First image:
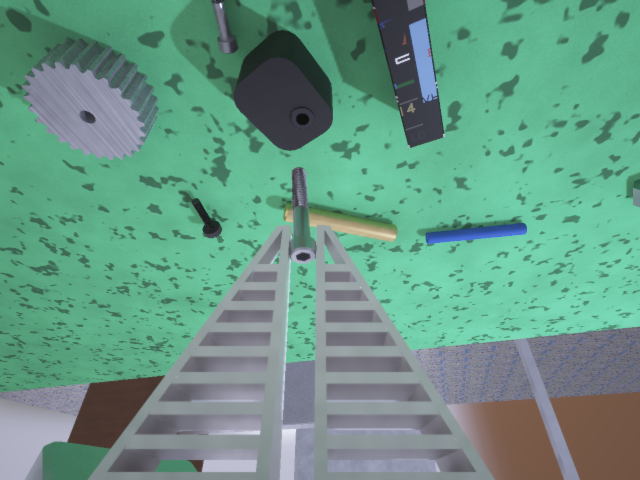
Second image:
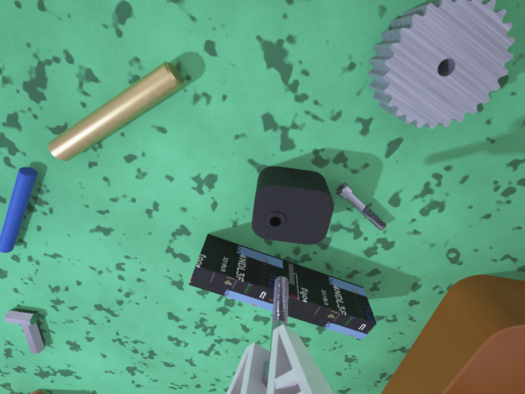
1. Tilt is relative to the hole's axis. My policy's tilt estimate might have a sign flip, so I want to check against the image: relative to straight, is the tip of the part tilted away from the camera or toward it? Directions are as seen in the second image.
The tip is tilted toward the camera.

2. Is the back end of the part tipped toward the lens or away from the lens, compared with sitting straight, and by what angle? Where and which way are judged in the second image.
Away from the lens, 3.1°

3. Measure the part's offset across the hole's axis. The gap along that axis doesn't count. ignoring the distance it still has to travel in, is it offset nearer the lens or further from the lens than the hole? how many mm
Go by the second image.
further from the lens, 2 mm

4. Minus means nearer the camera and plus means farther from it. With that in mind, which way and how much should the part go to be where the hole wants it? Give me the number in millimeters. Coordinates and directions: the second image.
-2 mm

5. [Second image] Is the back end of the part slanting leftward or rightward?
It slants leftward.

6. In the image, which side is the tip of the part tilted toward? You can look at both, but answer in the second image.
Right

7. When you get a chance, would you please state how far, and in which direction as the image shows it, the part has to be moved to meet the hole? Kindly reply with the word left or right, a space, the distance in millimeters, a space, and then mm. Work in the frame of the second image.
left 3 mm
